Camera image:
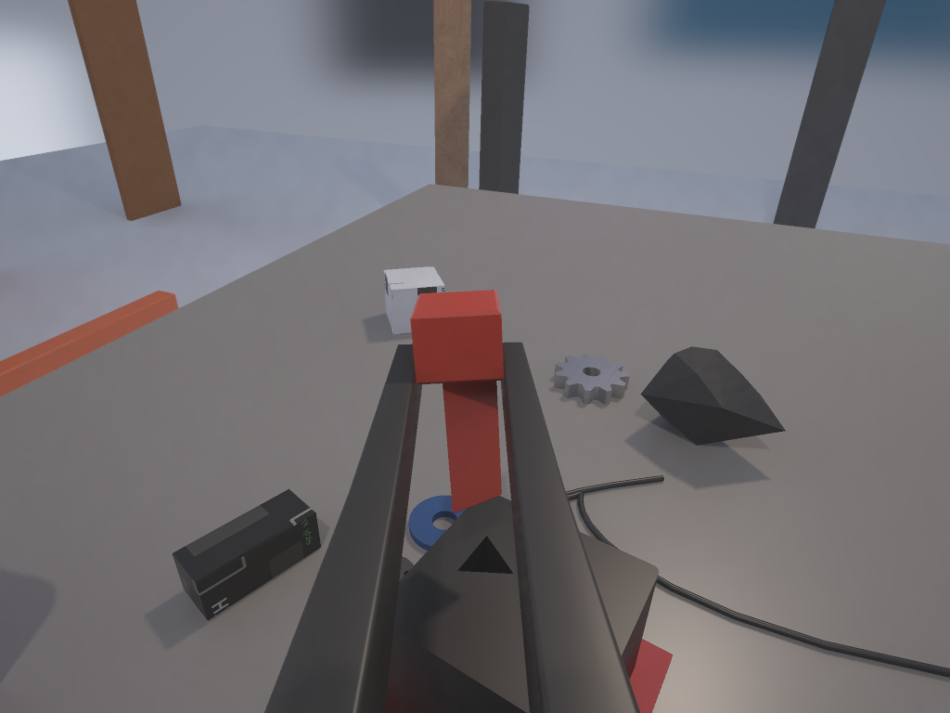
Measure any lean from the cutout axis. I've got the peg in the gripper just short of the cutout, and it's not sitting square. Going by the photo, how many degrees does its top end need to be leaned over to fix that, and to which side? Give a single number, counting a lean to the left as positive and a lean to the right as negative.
-5°

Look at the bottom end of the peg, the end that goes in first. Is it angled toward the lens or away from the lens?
toward

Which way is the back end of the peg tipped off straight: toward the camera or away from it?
The back end is tipped away from the camera.

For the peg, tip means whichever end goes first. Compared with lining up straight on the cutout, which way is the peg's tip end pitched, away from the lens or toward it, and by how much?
Toward the lens, 9°

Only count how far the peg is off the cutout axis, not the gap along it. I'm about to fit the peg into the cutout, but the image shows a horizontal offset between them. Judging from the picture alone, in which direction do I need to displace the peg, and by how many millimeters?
Right, 6 mm.

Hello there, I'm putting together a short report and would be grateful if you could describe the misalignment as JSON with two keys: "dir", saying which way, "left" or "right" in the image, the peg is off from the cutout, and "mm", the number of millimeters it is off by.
{"dir": "left", "mm": 6}

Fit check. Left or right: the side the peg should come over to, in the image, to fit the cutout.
Right

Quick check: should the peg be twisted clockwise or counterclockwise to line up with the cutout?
clockwise

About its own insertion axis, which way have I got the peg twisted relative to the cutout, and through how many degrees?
Counterclockwise, through 33 degrees.

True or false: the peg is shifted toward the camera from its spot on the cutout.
False

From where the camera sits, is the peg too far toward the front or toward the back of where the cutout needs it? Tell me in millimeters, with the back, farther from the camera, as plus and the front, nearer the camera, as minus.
+1 mm
